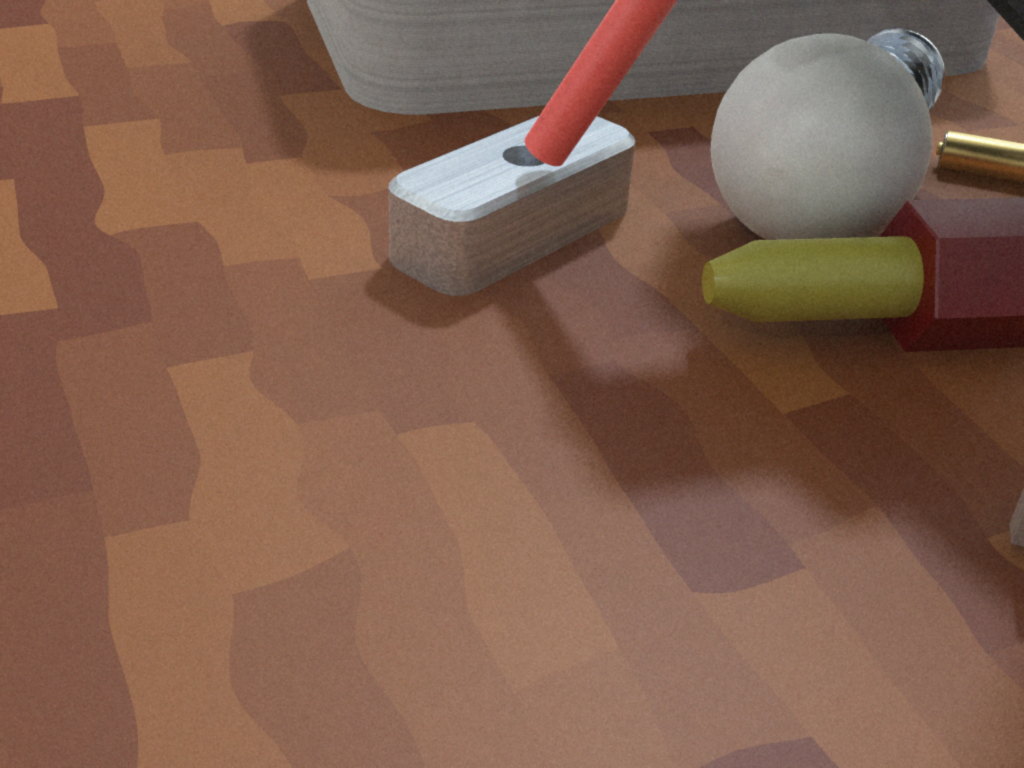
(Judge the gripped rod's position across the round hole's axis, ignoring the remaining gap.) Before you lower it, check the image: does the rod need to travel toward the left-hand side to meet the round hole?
Yes
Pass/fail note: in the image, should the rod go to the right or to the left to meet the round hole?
To the left
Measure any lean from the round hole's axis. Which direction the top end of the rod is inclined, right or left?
It is inclined to the right.
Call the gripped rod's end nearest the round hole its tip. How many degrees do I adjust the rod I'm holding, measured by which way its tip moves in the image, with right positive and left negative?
27°
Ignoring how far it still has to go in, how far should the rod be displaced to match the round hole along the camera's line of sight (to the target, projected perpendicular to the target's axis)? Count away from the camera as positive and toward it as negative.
+8 mm
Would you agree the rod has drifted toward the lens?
Yes
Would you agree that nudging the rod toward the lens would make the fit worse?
Yes
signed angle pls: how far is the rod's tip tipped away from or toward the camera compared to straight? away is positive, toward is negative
+6°
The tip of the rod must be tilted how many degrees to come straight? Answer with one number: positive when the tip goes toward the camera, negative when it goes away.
+6°
